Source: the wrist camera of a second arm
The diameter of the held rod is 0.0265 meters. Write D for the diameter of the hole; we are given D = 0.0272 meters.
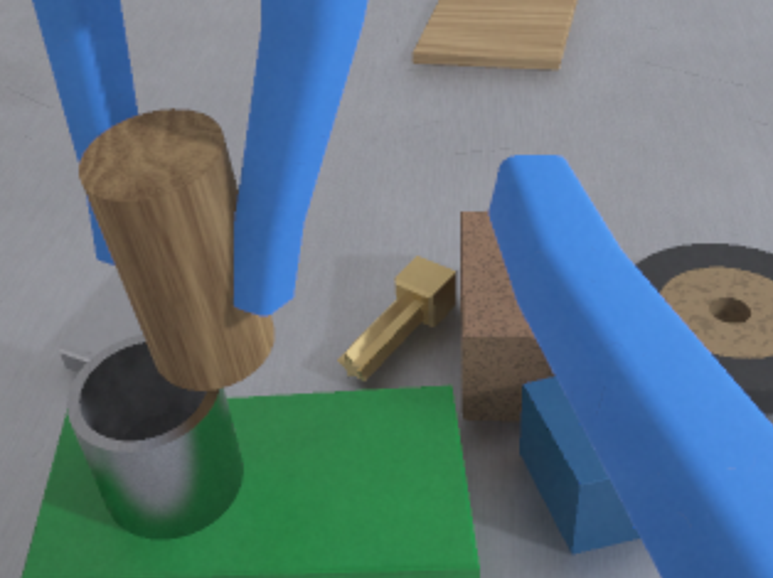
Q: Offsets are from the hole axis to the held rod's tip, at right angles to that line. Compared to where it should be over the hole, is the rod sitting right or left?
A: right

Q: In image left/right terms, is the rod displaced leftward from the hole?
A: No

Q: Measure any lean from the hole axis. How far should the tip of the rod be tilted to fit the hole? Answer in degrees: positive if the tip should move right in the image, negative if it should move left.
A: -3°

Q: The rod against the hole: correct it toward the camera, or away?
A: toward the camera

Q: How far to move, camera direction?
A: 6 mm toward the camera.

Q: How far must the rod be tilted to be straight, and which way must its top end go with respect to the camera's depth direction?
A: 3 degrees, top end away from the camera

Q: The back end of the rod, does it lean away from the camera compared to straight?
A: No
